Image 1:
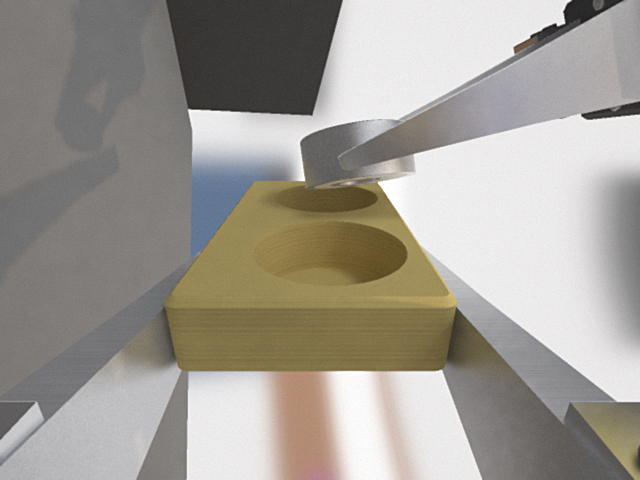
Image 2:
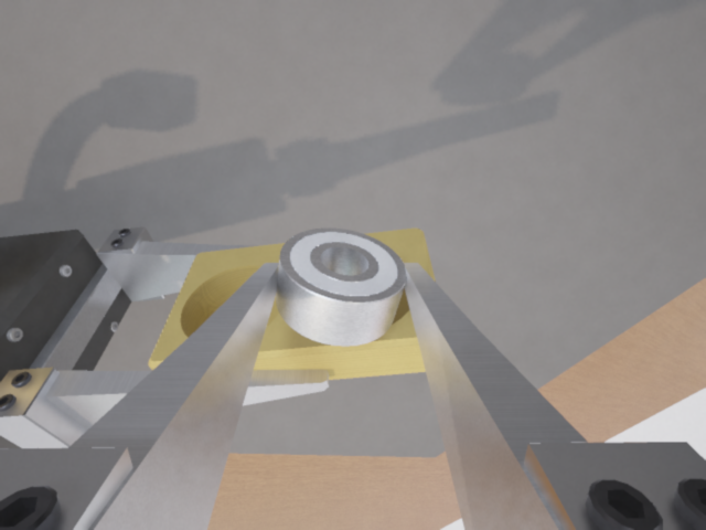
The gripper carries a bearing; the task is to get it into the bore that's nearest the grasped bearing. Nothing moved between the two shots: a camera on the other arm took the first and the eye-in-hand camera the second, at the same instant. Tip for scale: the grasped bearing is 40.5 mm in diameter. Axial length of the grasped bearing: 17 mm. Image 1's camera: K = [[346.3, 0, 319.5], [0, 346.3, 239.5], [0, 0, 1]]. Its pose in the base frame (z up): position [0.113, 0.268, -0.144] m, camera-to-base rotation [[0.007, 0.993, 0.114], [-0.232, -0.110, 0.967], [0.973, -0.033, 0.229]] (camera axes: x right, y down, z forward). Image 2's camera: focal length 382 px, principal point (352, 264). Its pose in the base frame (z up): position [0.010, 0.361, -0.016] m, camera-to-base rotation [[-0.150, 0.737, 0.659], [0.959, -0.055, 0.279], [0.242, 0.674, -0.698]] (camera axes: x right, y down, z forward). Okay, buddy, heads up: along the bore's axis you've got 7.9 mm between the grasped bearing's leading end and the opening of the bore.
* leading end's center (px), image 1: (359, 181)
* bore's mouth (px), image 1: (326, 196)
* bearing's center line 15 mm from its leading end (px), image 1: (354, 140)
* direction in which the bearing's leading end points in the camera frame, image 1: [0.13, 0.99, 0.07]
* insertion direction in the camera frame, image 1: [0.00, 0.92, 0.39]
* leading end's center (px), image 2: (336, 301)
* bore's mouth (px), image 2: (362, 288)
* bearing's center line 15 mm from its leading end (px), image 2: (343, 265)
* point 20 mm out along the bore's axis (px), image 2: (355, 248)
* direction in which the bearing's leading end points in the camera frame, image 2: [-0.19, 0.81, 0.56]
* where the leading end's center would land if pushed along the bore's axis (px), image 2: (339, 316)
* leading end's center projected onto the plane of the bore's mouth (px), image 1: (358, 202)

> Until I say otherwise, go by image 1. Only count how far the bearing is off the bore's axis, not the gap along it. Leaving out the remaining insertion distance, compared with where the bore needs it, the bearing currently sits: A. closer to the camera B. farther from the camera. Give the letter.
A

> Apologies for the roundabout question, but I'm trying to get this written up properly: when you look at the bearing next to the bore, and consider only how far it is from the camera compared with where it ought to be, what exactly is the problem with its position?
It's too close to the camera

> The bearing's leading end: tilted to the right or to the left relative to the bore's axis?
right

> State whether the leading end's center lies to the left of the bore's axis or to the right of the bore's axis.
right

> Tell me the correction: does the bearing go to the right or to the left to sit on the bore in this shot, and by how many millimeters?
To the left, 12.8 millimeters

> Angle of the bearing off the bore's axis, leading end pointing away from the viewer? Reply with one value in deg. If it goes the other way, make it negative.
-18.2

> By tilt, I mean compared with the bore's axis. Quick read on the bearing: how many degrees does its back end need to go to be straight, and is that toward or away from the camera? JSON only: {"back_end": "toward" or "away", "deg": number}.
{"back_end": "toward", "deg": 18.2}

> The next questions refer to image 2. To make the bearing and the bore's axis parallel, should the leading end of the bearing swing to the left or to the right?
right
